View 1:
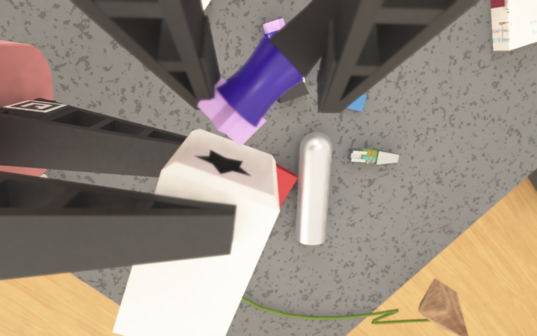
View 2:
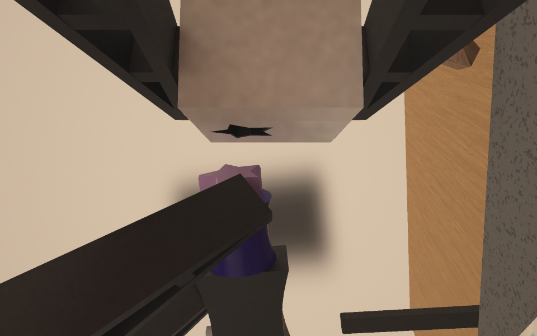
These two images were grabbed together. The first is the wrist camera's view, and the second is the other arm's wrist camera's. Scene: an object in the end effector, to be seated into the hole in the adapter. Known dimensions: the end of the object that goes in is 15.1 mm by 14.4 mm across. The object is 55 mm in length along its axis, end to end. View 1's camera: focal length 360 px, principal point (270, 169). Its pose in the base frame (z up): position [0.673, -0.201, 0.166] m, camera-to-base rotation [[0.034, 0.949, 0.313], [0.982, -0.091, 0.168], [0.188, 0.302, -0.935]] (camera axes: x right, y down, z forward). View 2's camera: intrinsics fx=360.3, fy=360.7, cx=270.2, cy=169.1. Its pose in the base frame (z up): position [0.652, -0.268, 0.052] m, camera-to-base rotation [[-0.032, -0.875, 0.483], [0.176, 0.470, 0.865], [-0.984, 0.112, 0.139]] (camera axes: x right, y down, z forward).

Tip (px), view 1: (219, 124)
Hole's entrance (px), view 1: (224, 163)
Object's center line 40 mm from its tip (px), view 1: (332, 7)
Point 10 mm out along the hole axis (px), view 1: (236, 130)
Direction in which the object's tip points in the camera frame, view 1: [-0.71, 0.69, 0.16]
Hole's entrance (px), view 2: (244, 131)
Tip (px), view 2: (232, 172)
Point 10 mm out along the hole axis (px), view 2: (244, 172)
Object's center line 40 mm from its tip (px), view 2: (248, 315)
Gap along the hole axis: 10.4 mm
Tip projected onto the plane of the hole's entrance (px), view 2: (232, 127)
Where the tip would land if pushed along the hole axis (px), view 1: (207, 160)

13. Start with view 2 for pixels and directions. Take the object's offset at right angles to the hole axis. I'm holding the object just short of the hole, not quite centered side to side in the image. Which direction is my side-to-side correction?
Rightward.

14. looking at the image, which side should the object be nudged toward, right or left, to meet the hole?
right

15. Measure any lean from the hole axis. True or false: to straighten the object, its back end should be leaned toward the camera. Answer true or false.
true

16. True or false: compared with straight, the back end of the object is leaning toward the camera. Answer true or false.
false

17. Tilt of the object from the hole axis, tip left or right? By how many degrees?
Left, 6°

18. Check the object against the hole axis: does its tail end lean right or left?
Right

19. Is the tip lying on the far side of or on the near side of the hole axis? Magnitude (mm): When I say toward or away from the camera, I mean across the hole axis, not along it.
Near side, 4.2 mm

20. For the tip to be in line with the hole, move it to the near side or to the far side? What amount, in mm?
Far side, 4.2 mm

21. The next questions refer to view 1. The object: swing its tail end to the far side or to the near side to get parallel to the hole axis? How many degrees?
Near side, 4°

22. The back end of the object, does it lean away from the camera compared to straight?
Yes
